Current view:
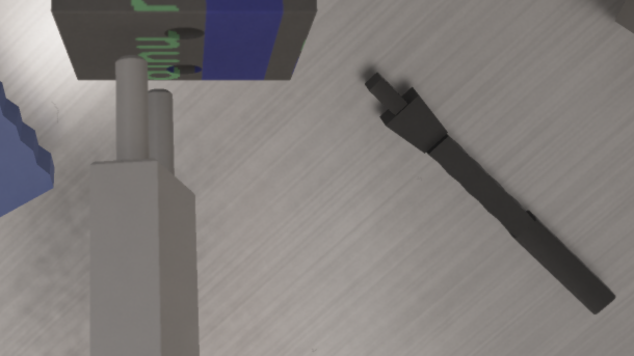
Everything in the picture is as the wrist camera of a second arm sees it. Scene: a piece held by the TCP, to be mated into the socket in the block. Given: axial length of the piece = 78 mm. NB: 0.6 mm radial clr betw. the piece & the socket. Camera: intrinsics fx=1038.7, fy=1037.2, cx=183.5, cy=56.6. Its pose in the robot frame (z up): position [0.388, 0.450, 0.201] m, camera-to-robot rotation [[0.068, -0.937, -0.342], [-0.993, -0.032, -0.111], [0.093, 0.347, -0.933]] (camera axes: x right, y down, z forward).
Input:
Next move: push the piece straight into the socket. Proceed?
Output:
No. Roll the piece 10° clockwise, as seen from its tail end. Move the piece 5.3 mm right and 1.7 mm away from the camera. Then slide it straight in.

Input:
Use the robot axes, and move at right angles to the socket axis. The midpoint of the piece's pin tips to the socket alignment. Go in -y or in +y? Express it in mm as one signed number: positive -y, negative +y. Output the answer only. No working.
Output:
5.5

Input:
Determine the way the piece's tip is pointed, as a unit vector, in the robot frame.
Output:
[0.80, 0.02, -0.59]
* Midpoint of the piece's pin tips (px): [145, 75]
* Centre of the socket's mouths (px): [184, 52]
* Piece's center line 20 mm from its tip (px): [148, 221]
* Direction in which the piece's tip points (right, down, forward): [-0.02, -0.96, 0.28]
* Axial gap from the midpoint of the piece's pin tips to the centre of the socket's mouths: 3.8 mm
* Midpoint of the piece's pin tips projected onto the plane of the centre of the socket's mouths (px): [146, 48]
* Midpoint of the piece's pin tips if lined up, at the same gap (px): [184, 78]
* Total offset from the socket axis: 5.6 mm
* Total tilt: 1°
